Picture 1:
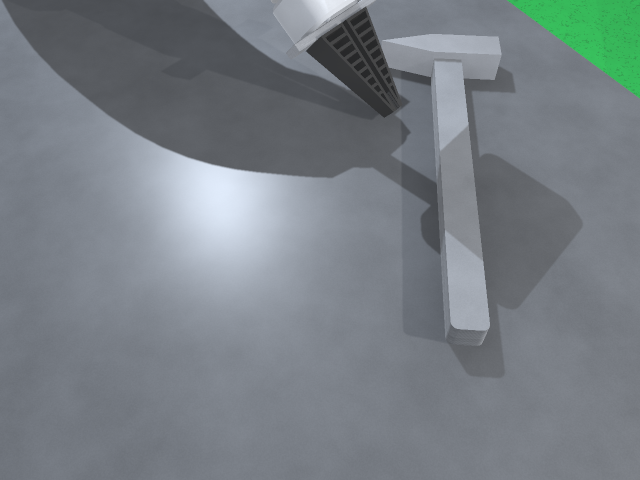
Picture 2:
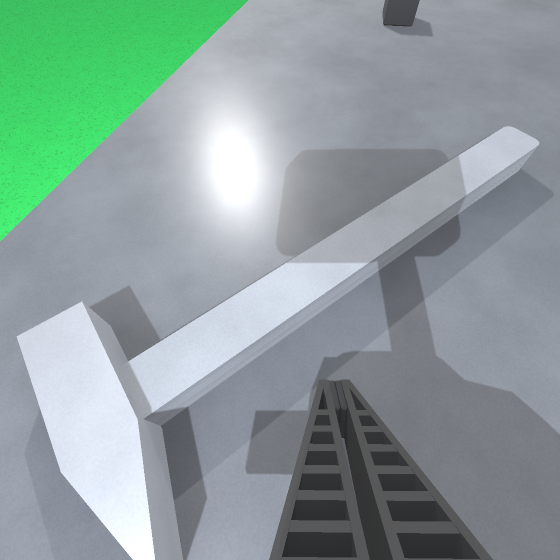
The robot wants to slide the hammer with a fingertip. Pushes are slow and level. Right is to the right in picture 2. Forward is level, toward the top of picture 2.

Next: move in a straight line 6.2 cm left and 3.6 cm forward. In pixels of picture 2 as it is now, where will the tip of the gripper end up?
(178, 305)

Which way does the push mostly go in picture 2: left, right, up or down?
left

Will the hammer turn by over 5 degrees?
Yes

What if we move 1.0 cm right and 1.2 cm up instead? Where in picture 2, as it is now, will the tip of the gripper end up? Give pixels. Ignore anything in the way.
(367, 386)
